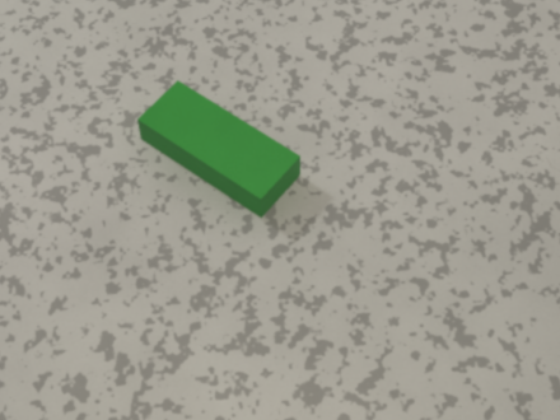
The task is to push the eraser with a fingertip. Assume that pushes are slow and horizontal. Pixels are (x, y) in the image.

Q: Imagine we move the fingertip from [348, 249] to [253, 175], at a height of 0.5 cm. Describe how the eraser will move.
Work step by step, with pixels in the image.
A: In the image, it goes mostly left.
The center of mass is at [218, 147].
The push's line passes through the center of mass.
Pushing left, through the center of mass, slides it with almost no turn.
Answer: It slides along with almost no turn.
